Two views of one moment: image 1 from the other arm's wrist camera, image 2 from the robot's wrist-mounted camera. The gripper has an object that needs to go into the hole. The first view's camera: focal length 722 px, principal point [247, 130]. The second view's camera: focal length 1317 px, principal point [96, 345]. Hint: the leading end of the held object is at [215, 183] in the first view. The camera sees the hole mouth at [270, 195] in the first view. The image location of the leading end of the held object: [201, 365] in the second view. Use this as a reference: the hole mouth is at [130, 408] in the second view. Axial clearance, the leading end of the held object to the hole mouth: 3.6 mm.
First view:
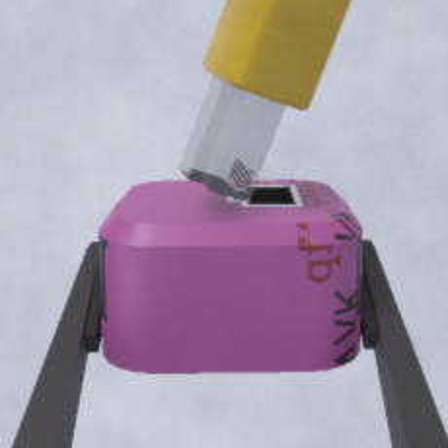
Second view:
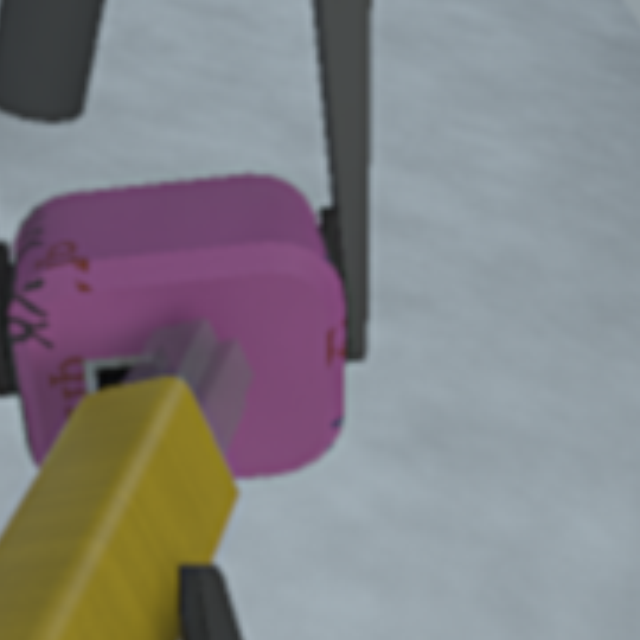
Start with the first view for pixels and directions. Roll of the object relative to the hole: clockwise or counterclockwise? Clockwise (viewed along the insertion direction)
Counterclockwise
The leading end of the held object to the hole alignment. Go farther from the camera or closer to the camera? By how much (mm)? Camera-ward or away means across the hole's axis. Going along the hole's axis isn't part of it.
7 mm farther
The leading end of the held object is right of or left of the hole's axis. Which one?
Left
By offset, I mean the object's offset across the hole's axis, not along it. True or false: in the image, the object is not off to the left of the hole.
False
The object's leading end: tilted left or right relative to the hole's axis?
Left
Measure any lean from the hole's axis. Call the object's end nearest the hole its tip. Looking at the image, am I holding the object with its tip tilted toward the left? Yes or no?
Yes
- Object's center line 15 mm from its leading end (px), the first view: [252, 89]
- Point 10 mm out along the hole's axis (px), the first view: [270, 133]
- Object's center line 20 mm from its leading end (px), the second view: [146, 476]
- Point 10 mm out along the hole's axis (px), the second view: [134, 460]
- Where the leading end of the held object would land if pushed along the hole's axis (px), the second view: [198, 348]
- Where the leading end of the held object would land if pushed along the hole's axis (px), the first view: [215, 207]
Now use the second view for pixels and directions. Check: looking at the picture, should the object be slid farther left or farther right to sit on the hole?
Farther left
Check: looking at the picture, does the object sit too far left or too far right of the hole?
Too far right
